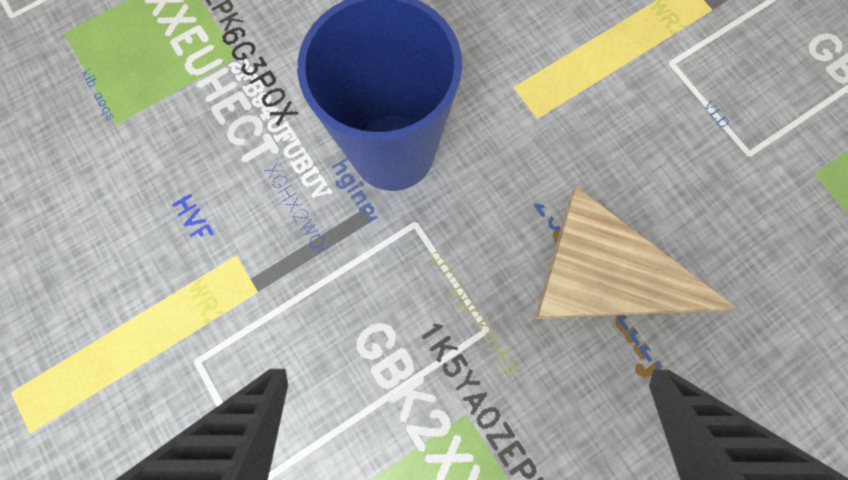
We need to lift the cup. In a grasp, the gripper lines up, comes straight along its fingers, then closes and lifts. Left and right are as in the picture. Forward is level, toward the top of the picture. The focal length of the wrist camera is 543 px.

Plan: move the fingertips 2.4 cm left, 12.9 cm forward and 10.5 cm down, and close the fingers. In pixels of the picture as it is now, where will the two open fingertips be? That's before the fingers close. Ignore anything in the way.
(307, 104) and (488, 104)

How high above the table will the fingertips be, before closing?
6.4 cm

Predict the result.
It's held firmly, and lifts cleanly.

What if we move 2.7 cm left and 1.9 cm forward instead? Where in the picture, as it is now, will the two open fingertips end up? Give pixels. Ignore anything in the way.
(184, 300) and (535, 301)

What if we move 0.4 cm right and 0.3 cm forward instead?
(304, 365) and (666, 366)

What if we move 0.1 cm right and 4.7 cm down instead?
(326, 376) and (596, 376)

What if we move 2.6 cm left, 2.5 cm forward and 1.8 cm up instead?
(158, 261) and (554, 261)

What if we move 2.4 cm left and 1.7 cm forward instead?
(198, 306) and (550, 307)

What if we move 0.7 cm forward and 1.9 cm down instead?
(305, 352) and (621, 353)

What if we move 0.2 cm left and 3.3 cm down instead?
(306, 376) and (600, 377)
